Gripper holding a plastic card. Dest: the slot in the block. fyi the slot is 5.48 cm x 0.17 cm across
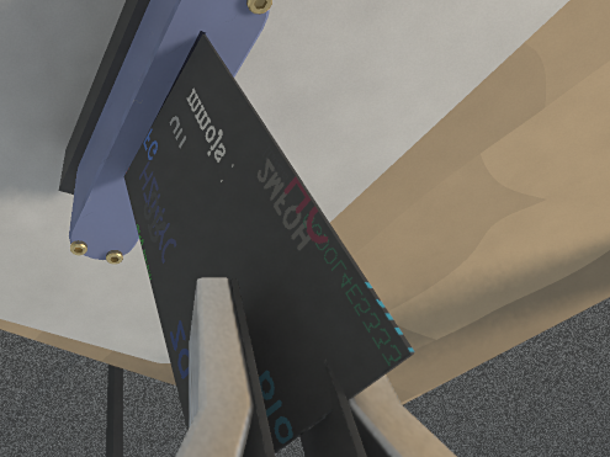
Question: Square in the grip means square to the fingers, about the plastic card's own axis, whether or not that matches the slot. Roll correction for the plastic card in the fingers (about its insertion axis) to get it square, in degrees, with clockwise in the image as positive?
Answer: -24.3°
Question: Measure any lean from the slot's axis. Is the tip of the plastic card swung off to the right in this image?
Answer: No.
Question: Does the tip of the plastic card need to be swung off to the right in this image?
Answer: Yes.
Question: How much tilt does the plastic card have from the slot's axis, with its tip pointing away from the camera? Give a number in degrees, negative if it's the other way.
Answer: -5.8
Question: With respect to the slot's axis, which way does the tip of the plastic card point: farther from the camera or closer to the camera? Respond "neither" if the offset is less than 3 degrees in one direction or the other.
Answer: closer
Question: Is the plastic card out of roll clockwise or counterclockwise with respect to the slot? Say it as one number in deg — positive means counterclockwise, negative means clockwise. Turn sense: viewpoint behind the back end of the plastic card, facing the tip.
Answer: -1.6
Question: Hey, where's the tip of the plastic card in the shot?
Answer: [160, 112]
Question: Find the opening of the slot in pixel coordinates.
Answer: [161, 112]
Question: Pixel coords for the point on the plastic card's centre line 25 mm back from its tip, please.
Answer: [183, 170]
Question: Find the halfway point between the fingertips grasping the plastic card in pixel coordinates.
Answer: [258, 313]
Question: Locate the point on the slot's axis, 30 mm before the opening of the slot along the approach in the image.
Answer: [169, 179]
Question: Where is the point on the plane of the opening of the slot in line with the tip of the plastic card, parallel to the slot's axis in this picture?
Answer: [160, 111]
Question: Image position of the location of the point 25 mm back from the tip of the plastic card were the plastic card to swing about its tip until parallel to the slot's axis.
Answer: [166, 166]
